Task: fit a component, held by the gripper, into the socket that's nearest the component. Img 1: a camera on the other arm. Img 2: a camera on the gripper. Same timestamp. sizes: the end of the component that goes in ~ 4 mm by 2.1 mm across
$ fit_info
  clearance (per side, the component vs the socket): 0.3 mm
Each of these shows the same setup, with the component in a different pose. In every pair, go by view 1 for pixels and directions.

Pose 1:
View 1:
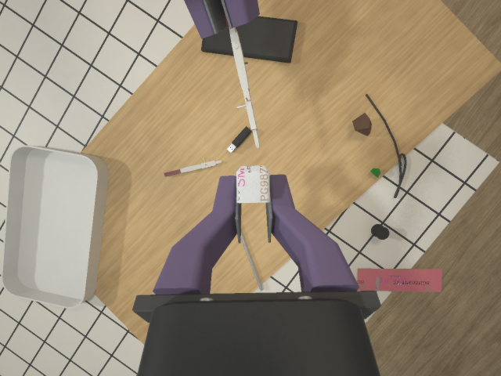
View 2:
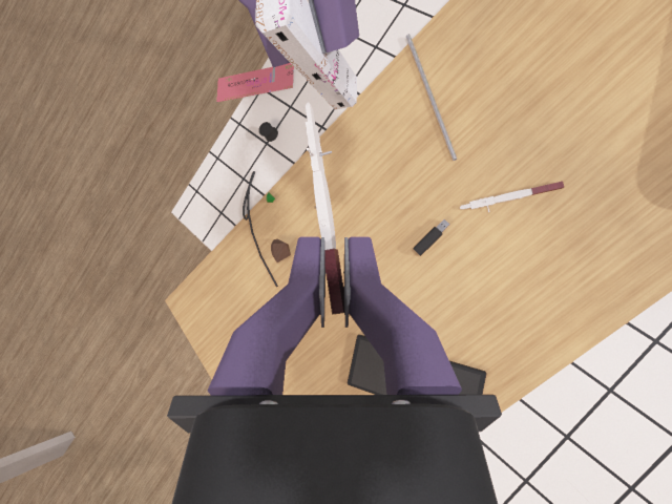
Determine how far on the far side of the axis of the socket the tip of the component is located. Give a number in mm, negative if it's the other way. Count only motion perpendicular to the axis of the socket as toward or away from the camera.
0.1

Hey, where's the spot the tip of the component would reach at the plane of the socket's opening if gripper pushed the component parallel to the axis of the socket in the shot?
x=258, y=168

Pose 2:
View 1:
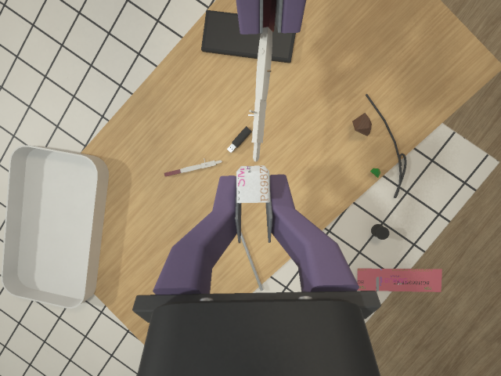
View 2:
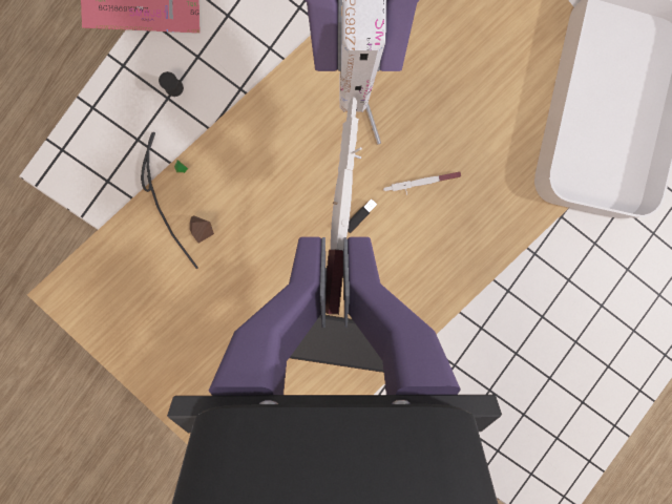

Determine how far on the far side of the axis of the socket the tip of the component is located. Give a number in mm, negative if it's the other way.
-0.3

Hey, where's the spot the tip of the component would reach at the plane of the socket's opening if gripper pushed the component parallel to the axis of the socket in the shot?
x=255, y=168
